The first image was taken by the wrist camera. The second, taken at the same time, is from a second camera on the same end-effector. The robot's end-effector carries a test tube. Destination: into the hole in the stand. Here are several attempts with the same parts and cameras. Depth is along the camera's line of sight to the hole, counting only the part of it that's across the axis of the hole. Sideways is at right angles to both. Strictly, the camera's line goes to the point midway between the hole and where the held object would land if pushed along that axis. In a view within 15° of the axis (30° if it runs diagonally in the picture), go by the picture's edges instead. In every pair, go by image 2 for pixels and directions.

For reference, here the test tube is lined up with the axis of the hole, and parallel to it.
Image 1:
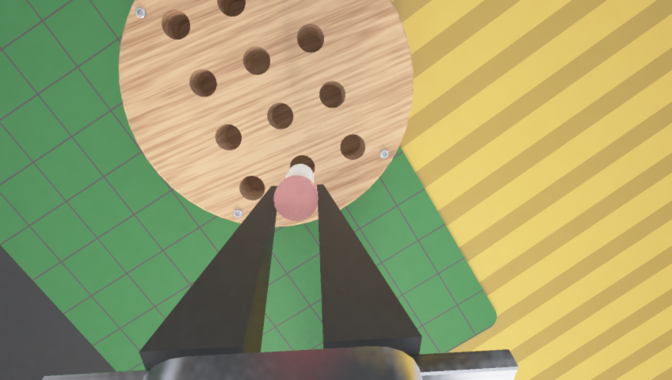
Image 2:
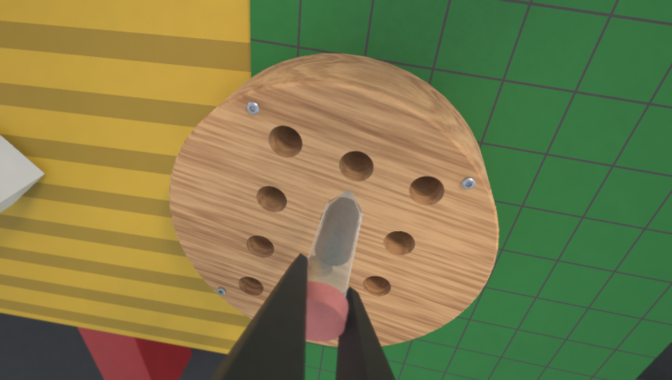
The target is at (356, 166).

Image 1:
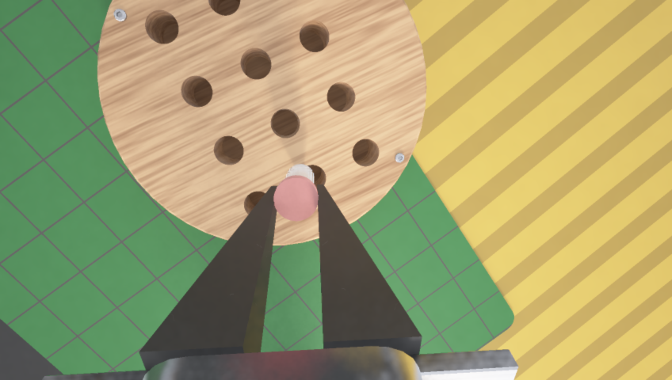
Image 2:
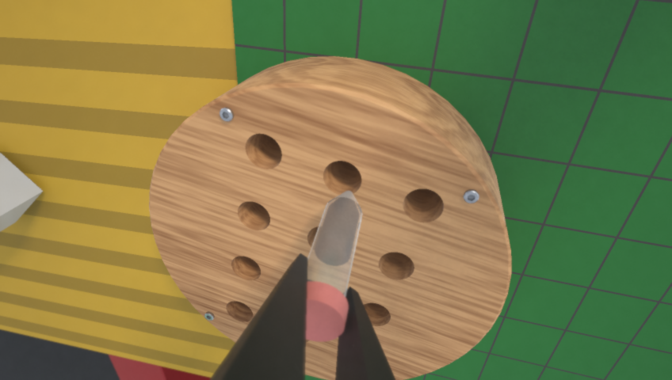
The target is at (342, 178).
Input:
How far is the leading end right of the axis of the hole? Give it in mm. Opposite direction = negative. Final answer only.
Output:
5.8

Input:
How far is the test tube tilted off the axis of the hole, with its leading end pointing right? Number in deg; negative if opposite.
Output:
-4.3

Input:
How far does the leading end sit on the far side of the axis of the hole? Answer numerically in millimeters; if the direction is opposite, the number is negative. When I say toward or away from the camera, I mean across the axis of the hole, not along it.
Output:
5.8
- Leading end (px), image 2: (348, 194)
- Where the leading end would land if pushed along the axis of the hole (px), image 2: (349, 193)

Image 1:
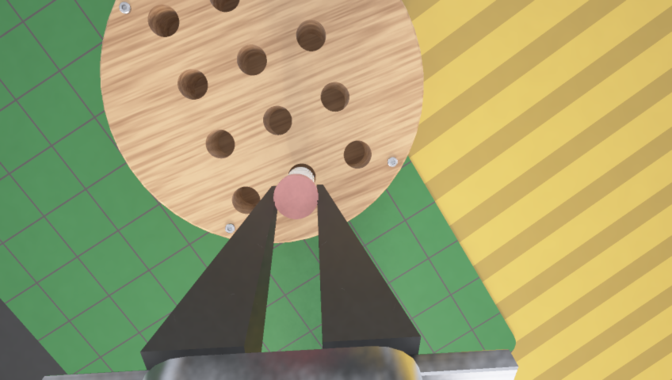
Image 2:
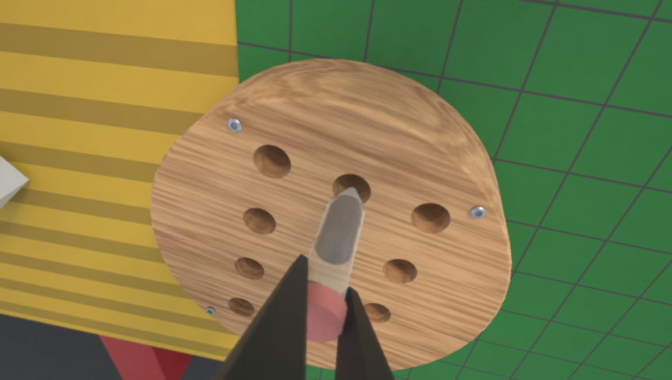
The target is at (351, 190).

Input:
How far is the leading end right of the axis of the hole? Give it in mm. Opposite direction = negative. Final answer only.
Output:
0.2

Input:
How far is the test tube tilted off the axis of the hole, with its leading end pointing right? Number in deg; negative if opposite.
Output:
-0.1
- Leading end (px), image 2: (351, 190)
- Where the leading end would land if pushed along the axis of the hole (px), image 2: (351, 190)

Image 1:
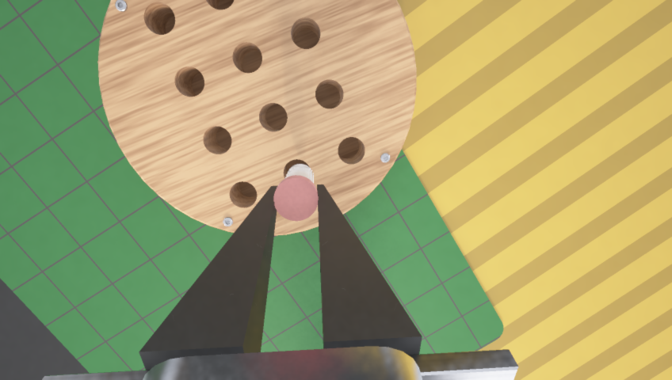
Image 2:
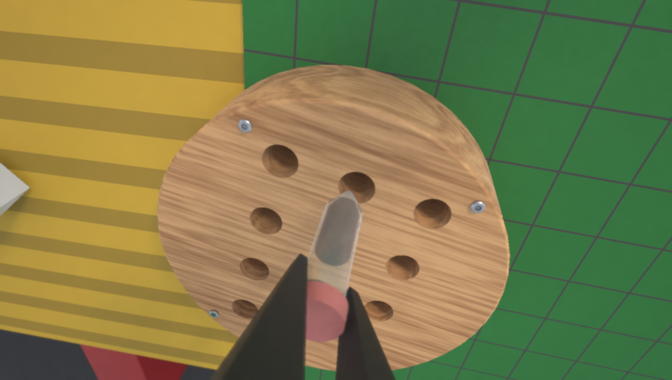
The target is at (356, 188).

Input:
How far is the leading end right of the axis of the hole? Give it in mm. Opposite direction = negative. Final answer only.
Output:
-2.9

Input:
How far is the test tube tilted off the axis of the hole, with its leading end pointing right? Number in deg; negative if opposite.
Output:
0.0

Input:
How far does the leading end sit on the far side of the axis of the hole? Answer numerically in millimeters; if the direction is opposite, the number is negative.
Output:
-0.7
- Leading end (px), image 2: (348, 194)
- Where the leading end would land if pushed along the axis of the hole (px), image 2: (351, 185)

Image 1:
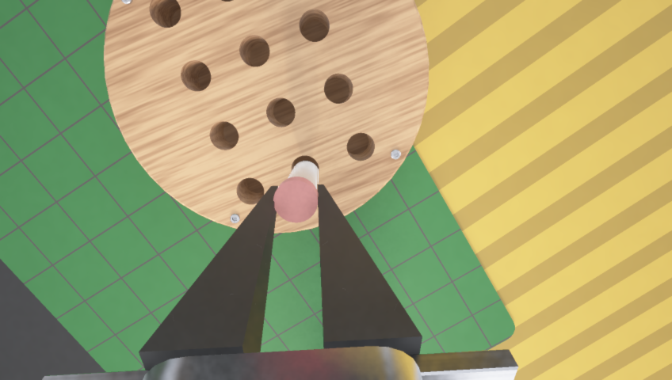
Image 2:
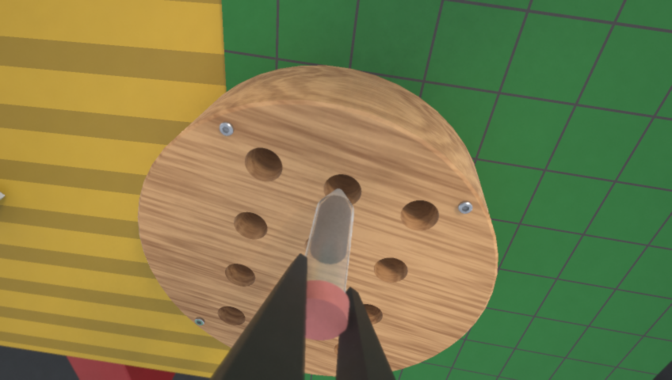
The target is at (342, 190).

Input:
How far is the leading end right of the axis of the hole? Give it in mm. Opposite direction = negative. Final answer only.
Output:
-1.6

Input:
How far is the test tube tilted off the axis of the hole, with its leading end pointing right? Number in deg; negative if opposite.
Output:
-2.2

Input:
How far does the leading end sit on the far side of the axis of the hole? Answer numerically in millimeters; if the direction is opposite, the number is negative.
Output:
-0.6
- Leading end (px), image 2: (338, 192)
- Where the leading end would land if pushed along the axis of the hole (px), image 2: (339, 189)

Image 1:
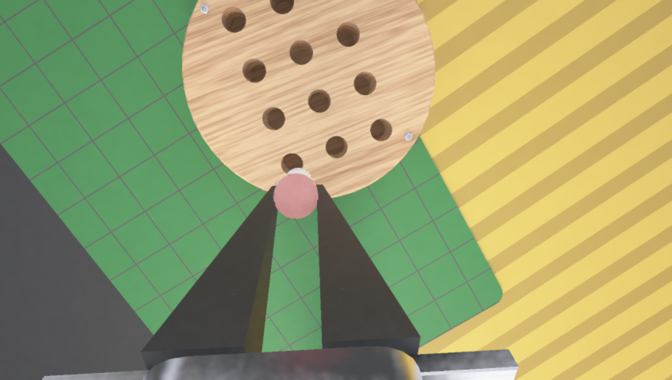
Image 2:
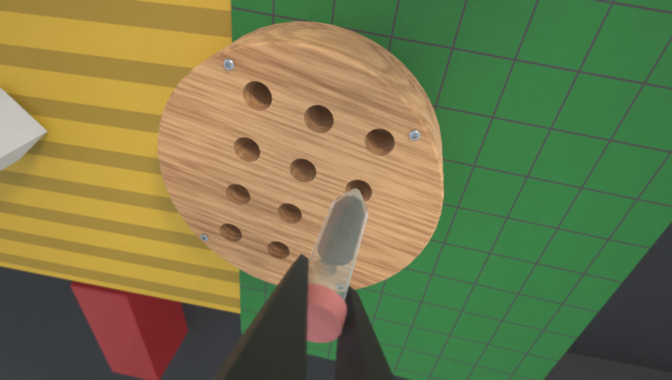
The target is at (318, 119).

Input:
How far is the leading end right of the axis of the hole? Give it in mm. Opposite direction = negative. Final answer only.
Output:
32.5

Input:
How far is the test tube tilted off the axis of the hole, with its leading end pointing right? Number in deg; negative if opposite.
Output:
1.8
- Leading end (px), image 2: (355, 192)
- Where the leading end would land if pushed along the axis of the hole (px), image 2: (372, 131)
